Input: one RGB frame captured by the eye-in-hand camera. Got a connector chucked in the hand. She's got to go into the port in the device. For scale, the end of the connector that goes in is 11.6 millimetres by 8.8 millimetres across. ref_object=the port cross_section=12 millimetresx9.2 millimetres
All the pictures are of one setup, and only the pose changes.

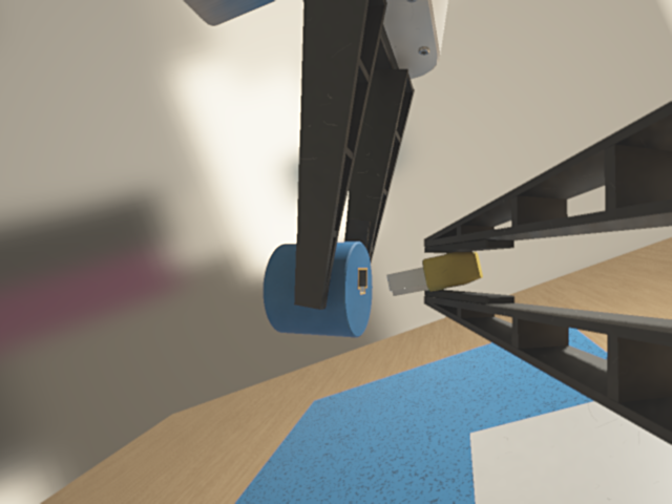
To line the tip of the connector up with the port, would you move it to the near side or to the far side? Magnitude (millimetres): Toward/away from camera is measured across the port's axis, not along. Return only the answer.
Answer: Near side, 0.5 mm
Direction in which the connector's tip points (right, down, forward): [-0.90, 0.21, 0.38]

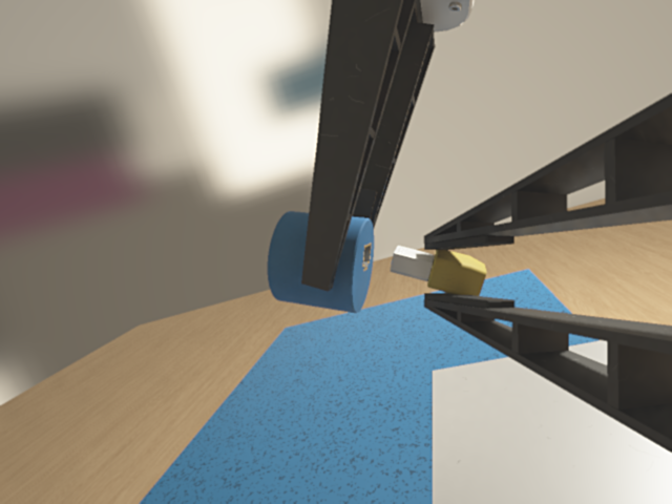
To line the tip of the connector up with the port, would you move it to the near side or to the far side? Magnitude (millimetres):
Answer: Far side, 3.5 mm
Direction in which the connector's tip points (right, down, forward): [-0.95, -0.25, 0.20]

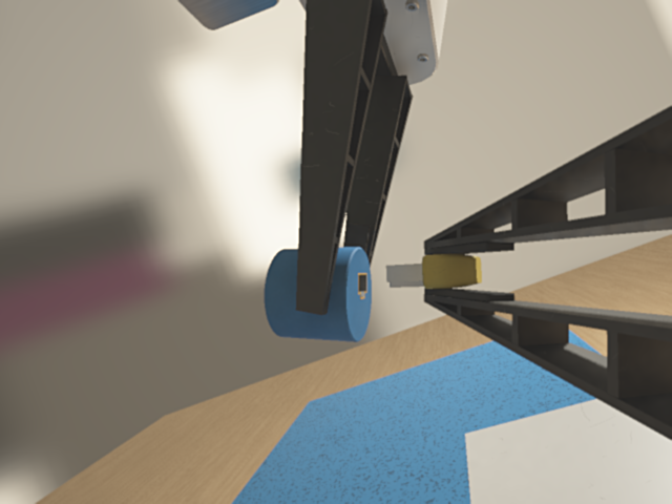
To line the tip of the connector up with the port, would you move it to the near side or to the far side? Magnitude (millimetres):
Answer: Far side, 0.4 mm
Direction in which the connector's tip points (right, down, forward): [-0.89, 0.06, 0.45]

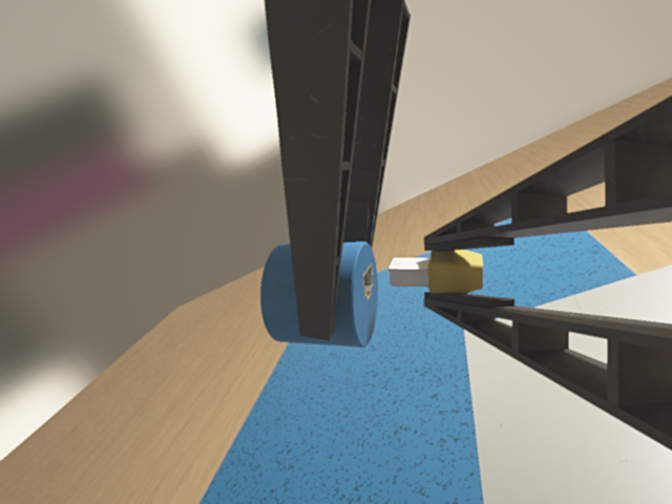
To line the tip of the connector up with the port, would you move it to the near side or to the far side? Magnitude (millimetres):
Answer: Near side, 12.3 mm
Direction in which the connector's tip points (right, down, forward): [-0.95, 0.00, 0.30]
